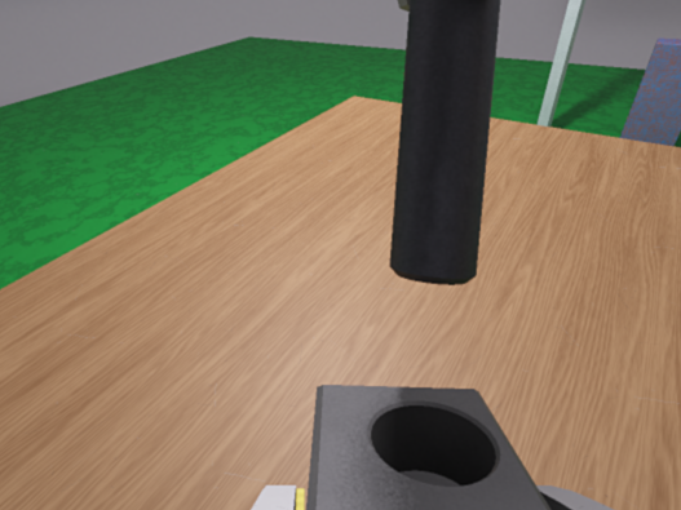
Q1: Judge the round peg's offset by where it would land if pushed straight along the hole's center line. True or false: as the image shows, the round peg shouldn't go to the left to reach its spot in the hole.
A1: True
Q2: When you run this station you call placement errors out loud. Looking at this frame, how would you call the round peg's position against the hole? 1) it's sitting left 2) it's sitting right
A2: 1
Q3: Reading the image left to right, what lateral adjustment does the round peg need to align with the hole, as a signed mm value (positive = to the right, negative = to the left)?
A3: +1 mm
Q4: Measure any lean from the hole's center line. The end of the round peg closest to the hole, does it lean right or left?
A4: It leans left.
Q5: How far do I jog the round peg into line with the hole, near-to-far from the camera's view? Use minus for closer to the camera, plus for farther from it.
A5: -21 mm
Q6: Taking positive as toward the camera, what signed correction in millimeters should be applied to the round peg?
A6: +21 mm
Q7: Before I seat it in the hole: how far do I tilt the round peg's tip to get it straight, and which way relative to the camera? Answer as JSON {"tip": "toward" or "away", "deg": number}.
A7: {"tip": "away", "deg": 6}
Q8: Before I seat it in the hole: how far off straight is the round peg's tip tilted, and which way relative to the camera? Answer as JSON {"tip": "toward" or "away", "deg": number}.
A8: {"tip": "toward", "deg": 6}
